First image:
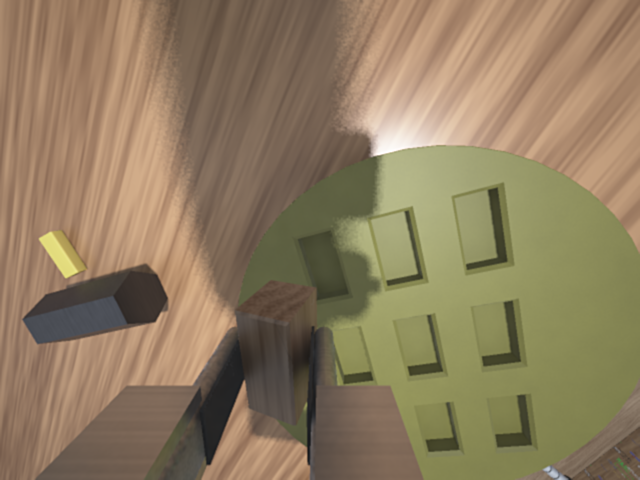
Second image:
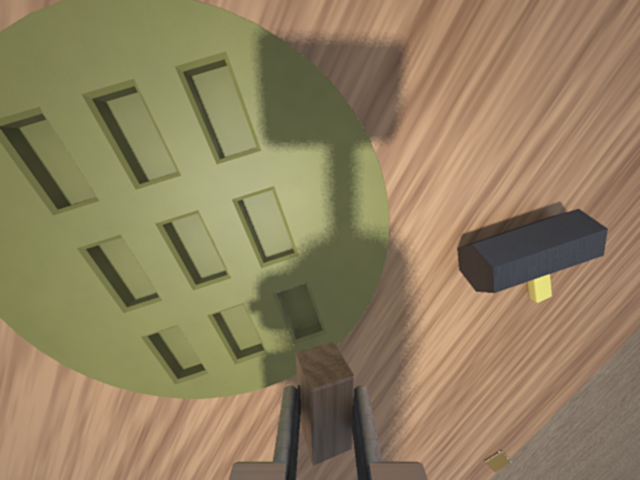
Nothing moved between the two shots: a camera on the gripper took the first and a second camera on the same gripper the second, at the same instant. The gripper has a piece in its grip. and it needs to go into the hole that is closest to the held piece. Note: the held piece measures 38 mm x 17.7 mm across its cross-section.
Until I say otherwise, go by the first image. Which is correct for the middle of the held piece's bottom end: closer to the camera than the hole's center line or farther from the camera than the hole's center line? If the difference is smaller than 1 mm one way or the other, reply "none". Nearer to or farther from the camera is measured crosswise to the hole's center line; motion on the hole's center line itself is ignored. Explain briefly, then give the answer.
The first image: leading end at [296, 327], hole at [323, 268]
The second image: leading end at [315, 379], hole at [300, 314]
Let g be the gap along the axis, d the offset away from the first image's camera, and s the offset to the right in the first image
s ≈ -2.2 mm
In the first image it looks 24.5 mm out along the axis: 0.38 g + 0.93 d + 0.02 s = 24.5
In the second image it looks 29.7 mm out along the axis: 0.6 g - 0.74 d - 0.3 s = 29.7
Solving: g = 53.8 mm, d = 4.4 mm
=> farther
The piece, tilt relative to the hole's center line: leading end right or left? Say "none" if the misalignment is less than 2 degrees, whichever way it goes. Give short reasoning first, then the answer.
Leading end at [296, 327]
20 mm back along its center line: [267, 368]
If it were straight, that would be at [280, 367]
The difference has a component of 12.1 px left
At about 3.32 px/mm, that's 12.1 / 3.32 = 3.6 mm
Its rear end leans asin(3.6 / 20) = 10° that way, so its leading end points right
=> right
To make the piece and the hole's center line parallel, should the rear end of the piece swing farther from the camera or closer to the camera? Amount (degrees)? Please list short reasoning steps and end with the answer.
If it were straight, the piece would be seen about 37° from end-on
It's seen about 45° from end-on
Its rear end leans 45 - 37 = 8° farther from the camera, so its leading end points closer to the camera
=> 8 degrees closer
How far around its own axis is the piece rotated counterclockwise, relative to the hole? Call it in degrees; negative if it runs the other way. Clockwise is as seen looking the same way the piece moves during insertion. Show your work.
Across its leading end, its midline runs from [277, 323] to [316, 332]
Matched to the hole, that would run from [278, 328] to [315, 327]
So it's rolled about 16° clockwise
=> -16
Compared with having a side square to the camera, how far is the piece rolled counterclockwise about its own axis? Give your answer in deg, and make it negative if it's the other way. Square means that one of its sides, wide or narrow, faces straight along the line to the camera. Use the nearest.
31
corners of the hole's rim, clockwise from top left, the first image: [296, 239], [330, 231], [348, 295], [316, 302]
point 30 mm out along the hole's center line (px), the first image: [315, 290]
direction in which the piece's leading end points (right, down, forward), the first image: [0.34, -0.29, 0.89]
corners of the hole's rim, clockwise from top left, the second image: [276, 295], [306, 285], [323, 332], [295, 341]
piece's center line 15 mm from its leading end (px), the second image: [327, 408]
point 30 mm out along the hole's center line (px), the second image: [304, 347]
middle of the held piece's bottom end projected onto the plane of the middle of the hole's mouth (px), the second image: [305, 309]
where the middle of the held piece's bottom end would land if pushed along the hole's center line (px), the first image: [317, 273]
